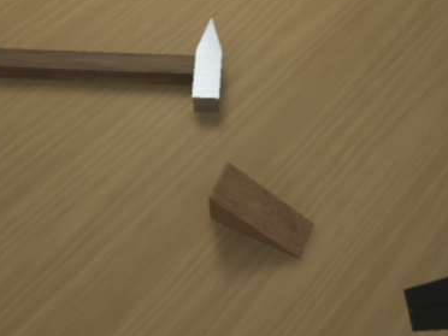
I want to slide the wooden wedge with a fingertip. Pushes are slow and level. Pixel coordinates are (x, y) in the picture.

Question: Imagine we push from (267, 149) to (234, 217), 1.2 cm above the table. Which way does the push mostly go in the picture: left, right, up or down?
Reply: down

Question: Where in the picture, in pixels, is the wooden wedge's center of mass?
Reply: (250, 209)

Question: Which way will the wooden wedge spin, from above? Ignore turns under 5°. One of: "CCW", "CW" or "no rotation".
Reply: CCW
